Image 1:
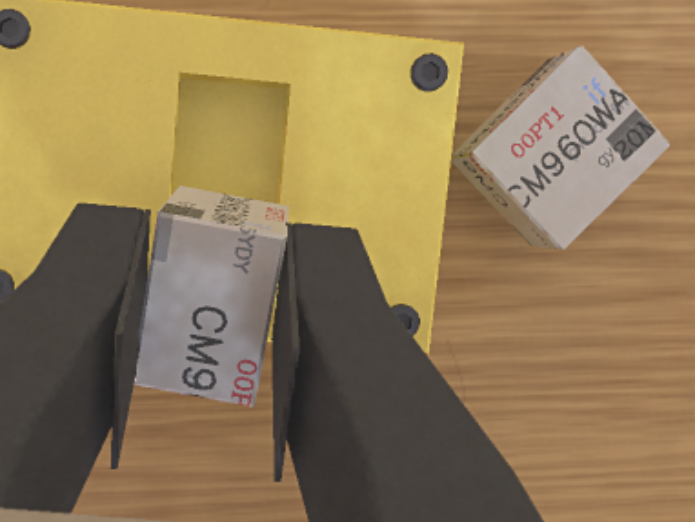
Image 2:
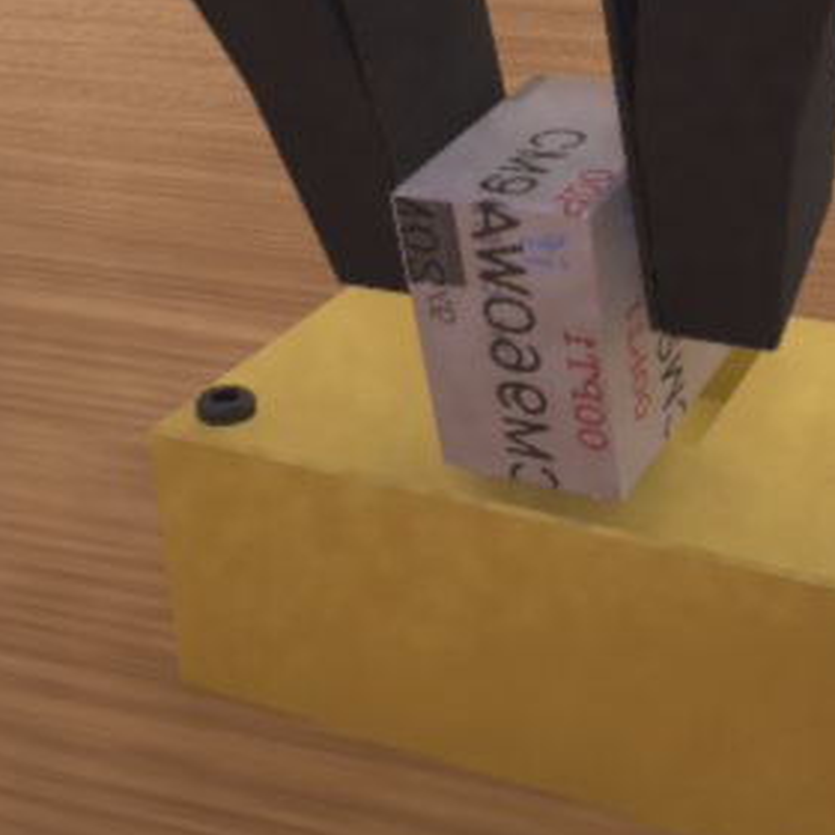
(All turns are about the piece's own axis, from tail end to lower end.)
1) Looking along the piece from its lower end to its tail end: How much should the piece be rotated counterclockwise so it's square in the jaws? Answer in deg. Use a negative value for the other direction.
-5
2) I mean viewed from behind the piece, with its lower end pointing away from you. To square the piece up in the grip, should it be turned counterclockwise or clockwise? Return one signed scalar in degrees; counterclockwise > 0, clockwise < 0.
5
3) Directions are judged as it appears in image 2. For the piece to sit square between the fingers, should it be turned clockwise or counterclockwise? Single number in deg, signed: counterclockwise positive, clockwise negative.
5
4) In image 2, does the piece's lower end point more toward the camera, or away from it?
Away
